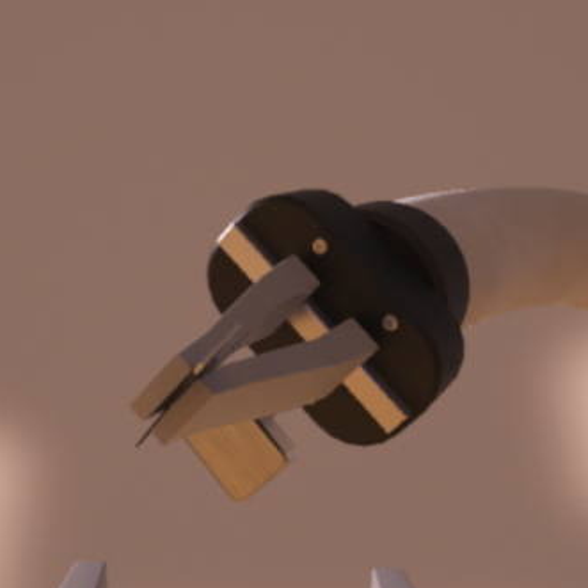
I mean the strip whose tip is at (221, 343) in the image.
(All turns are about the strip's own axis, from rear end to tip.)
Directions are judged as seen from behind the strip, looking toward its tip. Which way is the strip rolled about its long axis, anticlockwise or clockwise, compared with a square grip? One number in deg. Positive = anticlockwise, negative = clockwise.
-10
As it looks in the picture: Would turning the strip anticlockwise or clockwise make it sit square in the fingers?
clockwise
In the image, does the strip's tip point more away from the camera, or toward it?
toward
